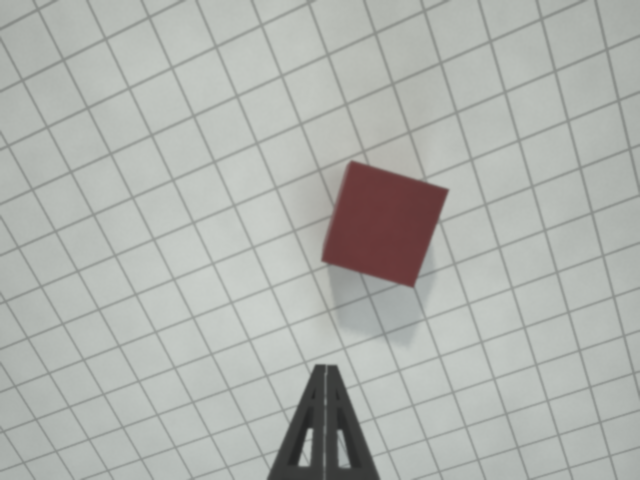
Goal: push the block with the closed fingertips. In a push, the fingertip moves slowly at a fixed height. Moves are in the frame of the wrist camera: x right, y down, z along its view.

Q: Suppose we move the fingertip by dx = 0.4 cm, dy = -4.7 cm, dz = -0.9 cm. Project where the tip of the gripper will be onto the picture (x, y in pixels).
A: (339, 245)

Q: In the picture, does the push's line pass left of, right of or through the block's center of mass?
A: Left of it

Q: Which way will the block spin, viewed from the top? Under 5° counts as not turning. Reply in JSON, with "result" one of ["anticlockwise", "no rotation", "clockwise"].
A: {"result": "clockwise"}

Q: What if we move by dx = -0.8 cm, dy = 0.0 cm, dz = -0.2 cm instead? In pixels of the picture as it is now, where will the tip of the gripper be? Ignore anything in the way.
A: (304, 371)
